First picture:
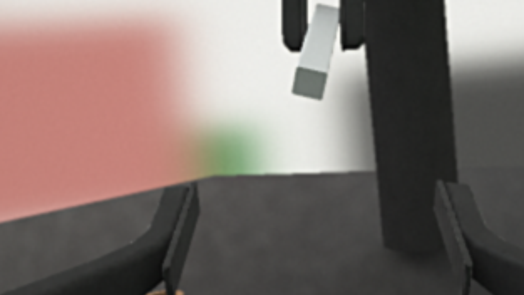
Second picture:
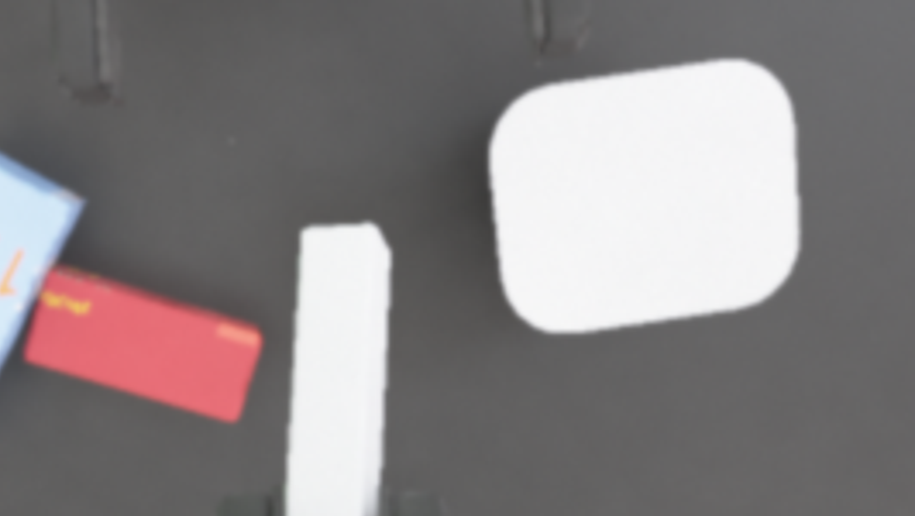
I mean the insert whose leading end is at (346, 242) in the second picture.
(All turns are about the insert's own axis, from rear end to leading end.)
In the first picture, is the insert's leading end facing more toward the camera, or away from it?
Toward
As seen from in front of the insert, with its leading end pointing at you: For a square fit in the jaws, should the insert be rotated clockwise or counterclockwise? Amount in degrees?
Counterclockwise, 14.8 degrees
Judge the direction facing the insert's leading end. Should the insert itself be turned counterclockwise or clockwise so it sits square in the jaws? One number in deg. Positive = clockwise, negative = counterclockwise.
-14.8
